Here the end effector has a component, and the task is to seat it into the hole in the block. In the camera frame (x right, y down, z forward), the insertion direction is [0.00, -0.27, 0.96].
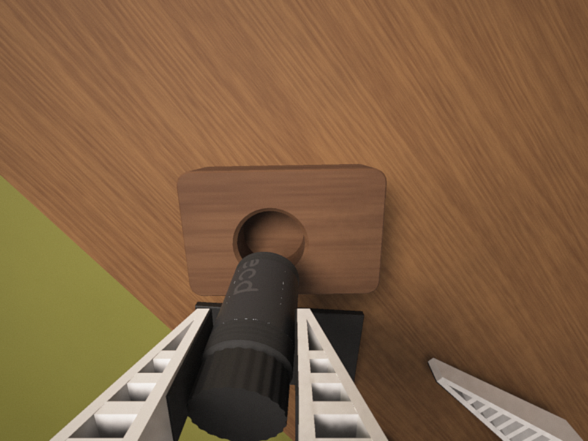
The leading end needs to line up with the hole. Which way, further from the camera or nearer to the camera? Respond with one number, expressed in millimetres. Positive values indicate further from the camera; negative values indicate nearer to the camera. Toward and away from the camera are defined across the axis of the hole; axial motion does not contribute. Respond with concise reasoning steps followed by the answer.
Leading end at (267, 275), hole at (270, 245)
Gap along the axis ≈ 12.5 mm
Pushed straight in, it lands at (269, 264)
Its miss has a component of 19.3 px further from the camera
Scale that way ≈ 1.75 px/mm
Offset = 19.3 / 1.75 = 11.0 mm
So: -11.0
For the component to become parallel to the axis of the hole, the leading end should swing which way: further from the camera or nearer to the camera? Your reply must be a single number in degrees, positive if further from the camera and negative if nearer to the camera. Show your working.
If it were straight, the component would be seen about 27° from end-on
It's seen about 41° from end-on
Its tail end leans 41 - 27 = 14° further from the camera, so its leading end points nearer to the camera
So: 14
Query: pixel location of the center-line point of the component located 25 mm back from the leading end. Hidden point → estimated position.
(258, 315)
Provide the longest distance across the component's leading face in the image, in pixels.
55
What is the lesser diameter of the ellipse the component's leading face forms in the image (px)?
43
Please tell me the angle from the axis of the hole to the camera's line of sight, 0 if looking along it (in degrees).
21
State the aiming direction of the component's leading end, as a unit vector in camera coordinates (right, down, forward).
[0.06, -0.48, 0.88]
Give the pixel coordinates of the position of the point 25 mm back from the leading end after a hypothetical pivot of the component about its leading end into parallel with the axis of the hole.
(261, 303)
